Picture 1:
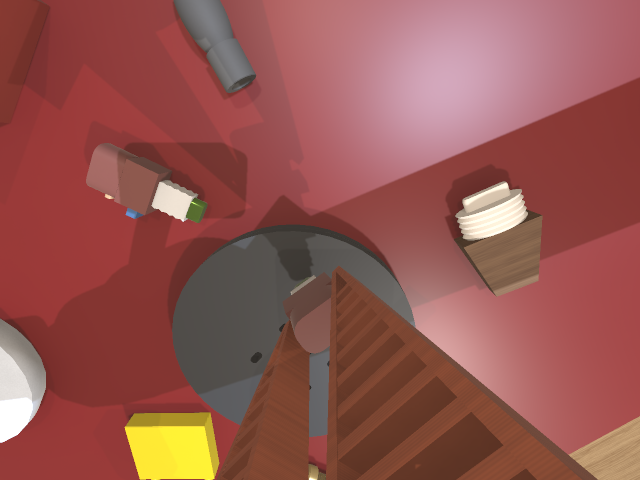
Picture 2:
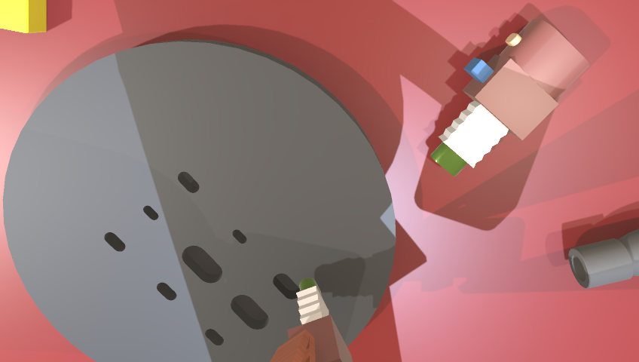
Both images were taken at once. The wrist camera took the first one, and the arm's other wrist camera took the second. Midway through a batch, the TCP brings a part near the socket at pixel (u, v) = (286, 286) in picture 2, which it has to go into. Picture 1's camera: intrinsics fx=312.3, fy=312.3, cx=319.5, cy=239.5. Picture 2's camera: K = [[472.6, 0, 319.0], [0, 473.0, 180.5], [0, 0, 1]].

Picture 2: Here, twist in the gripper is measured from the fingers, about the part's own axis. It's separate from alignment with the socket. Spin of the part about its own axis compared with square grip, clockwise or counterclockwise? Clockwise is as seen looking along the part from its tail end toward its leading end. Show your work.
Across its leading end, its midline runs from (302, 290) to (317, 285)
Square in the fingers, that would run from (304, 292) to (316, 284)
So it's rolled about 19° clockwise
Answer: clockwise
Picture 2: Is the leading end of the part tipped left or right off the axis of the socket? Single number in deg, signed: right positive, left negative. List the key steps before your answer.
Leading end at (310, 288)
20 mm back along its center line: (319, 337)
If it were straight, that would be at (308, 325)
The difference has a component of 11.7 px right
At about 3.32 px/mm, that's 11.7 / 3.32 = 3.5 mm
Its tail end leans asin(3.5 / 20) = 10° that way, so its leading end points left
Answer: -10
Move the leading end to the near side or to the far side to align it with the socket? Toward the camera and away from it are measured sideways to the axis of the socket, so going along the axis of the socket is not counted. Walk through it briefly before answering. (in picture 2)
Picture 2: leading end at (310, 288), socket at (286, 286)
Picture 1: leading end at (304, 285), socket at (312, 295)
Let g be the gap along the axis, d the offset away from picture 2's camera, and s the offset to the right in picture 2
s ≈ 8.1 mm
In picture 2 it looks -0.3 mm out along the axis: 0.54 g + 0.84 d - 0.04 s = -0.3
In picture 1 it looks -4.2 mm across the axis (right is positive): 0.98 d - 0.21 s = -4.2
Solving: g = 4.0 mm, d = -2.6 mm
Answer: far side
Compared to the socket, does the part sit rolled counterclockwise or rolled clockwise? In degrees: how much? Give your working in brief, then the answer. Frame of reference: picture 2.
Across its leading end, its midline runs from (302, 290) to (317, 285)
Matched to the socket, that would run from (304, 292) to (316, 284)
So it's rolled about 18° clockwise
Answer: clockwise, 18 degrees
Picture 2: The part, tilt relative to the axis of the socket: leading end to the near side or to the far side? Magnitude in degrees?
near side, 14 degrees
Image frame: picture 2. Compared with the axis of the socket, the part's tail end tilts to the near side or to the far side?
far side
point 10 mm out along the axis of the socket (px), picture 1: (311, 305)
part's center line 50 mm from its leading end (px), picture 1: (326, 324)
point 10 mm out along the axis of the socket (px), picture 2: (284, 303)
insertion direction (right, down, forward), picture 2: [0.00, -0.34, 0.94]
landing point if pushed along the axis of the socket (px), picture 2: (310, 281)
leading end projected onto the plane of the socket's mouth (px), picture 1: (304, 281)
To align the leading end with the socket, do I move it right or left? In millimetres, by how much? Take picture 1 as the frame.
right, 4.4 mm
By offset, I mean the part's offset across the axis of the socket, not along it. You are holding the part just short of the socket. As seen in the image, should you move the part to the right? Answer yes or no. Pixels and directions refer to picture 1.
Yes
